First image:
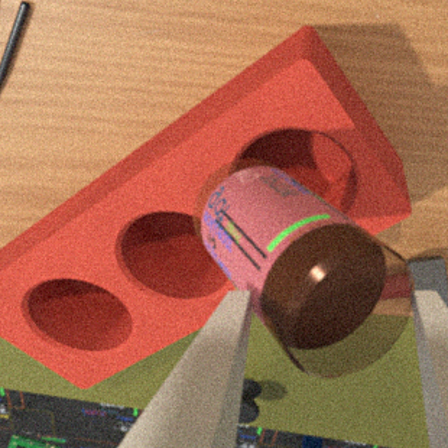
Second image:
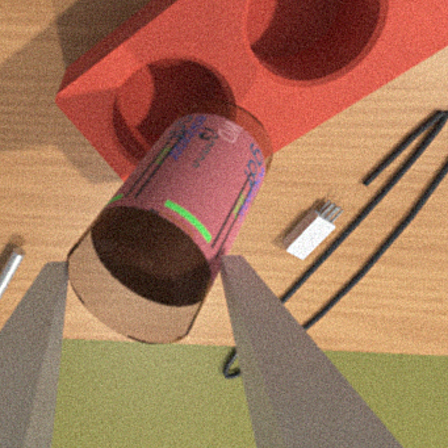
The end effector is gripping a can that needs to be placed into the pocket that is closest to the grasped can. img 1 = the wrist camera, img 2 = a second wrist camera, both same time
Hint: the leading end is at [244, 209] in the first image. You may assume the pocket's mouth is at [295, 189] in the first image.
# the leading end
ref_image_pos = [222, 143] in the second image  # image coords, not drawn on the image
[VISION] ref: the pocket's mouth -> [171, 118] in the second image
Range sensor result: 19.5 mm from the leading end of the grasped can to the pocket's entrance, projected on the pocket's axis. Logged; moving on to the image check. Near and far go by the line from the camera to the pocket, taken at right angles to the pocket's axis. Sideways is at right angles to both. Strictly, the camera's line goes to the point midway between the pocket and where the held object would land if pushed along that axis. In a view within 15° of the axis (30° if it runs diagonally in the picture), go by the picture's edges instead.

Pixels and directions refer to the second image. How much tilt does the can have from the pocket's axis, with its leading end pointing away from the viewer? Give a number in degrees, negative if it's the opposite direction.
-1
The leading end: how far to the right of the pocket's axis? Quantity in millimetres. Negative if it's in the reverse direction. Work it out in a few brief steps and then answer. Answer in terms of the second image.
Leading end at [222, 143], pocket at [171, 118]
Gap along the axis ≈ 19.5 mm
Pushed straight in, it lands at [213, 123]
Its miss has a component of 38.6 px to the right
Scale that way ≈ 2.53 px/mm
Offset = 38.6 / 2.53 = 15.3 mm
Answer: 15.3
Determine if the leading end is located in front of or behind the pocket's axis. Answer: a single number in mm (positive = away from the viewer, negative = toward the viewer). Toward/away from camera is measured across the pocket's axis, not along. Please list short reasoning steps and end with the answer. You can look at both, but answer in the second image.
The second image: leading end at [222, 143], pocket at [171, 118]
The first image: leading end at [244, 209], pocket at [295, 189]
Let g be the gap along the axis, d the offset away from the second image's camera, and s the offset to the right in the second image
s ≈ 15.3 mm
In the second image it looks 13.3 mm out along the axis: 0.38 g + 0.92 d - 0.09 s = 13.3
In the first image it looks 9.2 mm out along the axis: 0.52 g - 0.78 d + 0.35 s = 9.2
Solving: g = 19.3 mm, d = 8.0 mm
Answer: 8.0
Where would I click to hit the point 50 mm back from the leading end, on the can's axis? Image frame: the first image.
[306, 269]
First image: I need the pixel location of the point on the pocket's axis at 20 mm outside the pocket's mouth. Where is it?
[292, 218]
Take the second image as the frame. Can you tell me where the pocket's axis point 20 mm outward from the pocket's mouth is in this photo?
[175, 138]
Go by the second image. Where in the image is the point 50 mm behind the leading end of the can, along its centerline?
[166, 230]
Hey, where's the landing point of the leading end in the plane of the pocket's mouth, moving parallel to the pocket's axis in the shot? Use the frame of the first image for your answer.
[250, 181]
